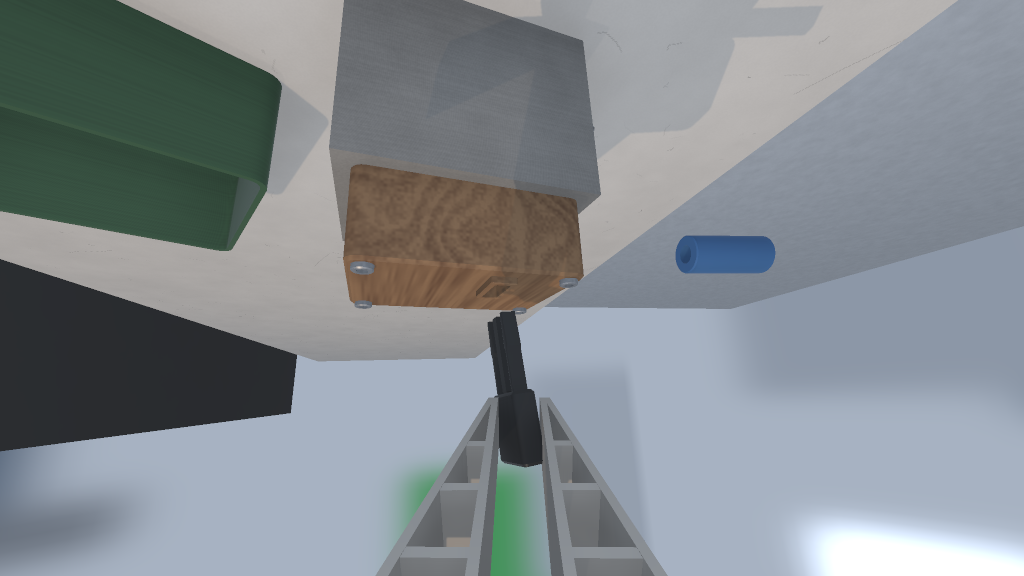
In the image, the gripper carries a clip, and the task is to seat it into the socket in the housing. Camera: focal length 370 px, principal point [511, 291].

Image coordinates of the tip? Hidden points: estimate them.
[500, 317]
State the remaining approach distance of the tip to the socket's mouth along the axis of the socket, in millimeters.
11 mm
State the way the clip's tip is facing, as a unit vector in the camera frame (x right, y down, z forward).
[-0.16, -0.94, 0.29]
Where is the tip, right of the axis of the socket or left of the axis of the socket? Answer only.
Right
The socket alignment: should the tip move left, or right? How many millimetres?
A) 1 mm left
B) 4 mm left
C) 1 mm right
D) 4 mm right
A
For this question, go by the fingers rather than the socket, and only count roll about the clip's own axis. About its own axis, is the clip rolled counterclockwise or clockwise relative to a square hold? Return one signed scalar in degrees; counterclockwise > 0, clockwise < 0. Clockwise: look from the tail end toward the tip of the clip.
-24
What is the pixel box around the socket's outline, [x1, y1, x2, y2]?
[481, 285, 511, 297]
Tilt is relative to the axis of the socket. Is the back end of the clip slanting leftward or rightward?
It slants rightward.
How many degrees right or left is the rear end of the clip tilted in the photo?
7° right.
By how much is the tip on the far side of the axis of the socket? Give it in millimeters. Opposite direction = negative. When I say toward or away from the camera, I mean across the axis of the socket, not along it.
-4
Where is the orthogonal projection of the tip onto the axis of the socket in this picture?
[496, 319]
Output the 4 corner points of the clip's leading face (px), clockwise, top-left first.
[486, 322], [501, 311], [515, 311], [499, 322]
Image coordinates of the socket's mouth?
[495, 291]
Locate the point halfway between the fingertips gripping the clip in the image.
[519, 419]
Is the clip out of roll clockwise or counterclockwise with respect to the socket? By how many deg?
Clockwise, 2 deg
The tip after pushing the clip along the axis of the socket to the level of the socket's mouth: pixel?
[499, 288]
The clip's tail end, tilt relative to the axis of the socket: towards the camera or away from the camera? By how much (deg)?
Towards, 2 deg
